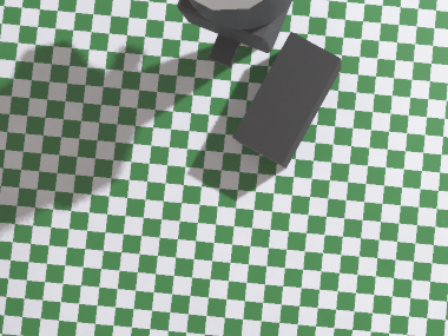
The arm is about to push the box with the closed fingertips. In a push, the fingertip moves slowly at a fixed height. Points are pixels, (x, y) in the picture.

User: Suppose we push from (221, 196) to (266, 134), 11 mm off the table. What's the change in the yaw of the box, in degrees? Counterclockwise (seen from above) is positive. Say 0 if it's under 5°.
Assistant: 0
